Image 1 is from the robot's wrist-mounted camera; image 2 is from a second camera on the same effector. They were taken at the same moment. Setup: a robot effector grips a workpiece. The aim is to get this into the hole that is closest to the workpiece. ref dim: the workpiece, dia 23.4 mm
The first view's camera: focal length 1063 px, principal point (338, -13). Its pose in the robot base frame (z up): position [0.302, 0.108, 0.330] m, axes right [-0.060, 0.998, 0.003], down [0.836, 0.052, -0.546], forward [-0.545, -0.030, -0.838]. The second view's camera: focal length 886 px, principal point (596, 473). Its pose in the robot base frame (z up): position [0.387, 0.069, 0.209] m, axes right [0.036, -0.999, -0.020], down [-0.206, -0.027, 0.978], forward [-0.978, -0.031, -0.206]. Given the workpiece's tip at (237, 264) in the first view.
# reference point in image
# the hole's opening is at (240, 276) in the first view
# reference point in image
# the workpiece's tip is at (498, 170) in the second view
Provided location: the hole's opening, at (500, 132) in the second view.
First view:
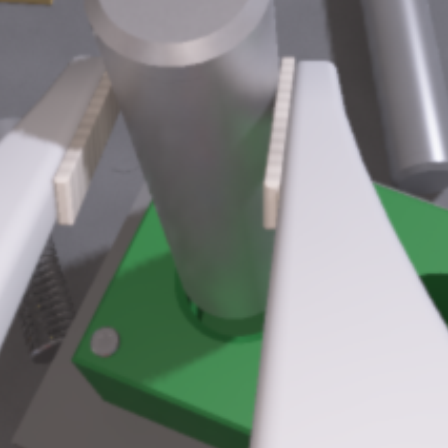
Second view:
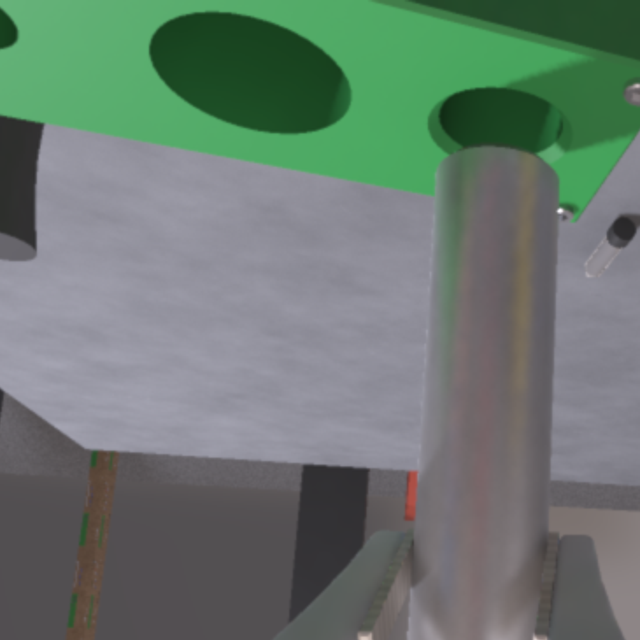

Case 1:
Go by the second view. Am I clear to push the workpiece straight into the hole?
Yes. It's lined up and straight, so slide it straight in.
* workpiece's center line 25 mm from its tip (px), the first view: (227, 217)
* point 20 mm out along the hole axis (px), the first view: (232, 243)
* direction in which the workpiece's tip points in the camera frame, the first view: [-0.01, 0.56, 0.83]
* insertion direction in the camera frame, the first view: [0.00, 0.55, 0.84]
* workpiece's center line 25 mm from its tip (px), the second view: (493, 294)
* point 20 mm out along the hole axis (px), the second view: (496, 228)
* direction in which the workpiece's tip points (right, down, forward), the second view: [0.02, -0.98, 0.19]
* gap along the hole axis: 0.82 cm
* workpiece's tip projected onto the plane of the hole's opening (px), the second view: (500, 132)
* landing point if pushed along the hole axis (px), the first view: (240, 277)
